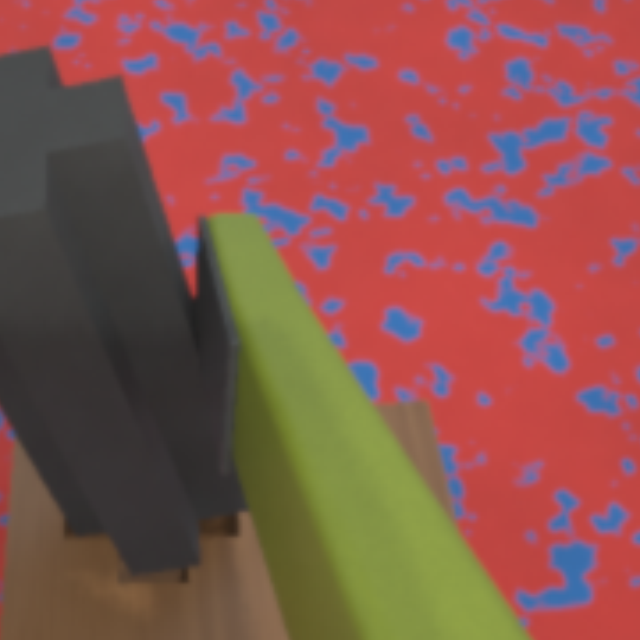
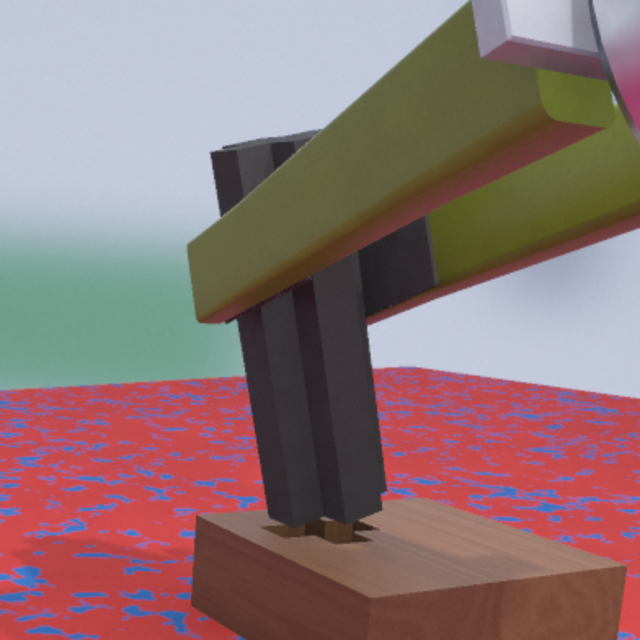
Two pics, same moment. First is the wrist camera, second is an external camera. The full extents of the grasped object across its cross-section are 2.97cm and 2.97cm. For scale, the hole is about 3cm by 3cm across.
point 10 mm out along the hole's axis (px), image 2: (323, 490)
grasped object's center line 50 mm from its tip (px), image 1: (87, 334)
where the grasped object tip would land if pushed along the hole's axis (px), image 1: (159, 514)
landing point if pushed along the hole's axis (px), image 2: (326, 528)
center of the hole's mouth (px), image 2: (320, 528)
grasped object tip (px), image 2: (328, 504)
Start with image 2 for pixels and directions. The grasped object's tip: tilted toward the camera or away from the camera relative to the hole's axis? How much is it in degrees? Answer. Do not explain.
away, 9°
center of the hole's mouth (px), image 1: (151, 511)
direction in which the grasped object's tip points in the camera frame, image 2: [0.16, 0.93, 0.33]
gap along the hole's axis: 6 mm
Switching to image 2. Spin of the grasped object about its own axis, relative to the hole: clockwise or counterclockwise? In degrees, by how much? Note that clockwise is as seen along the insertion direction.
counterclockwise, 1°
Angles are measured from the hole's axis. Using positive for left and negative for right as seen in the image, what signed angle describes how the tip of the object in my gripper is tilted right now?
-12°
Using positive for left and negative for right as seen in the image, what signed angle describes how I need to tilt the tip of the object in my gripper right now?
12°
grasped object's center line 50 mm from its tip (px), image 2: (301, 313)
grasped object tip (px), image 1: (161, 497)
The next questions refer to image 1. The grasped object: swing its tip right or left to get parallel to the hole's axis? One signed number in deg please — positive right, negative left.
-15
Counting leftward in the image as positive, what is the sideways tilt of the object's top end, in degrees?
15°
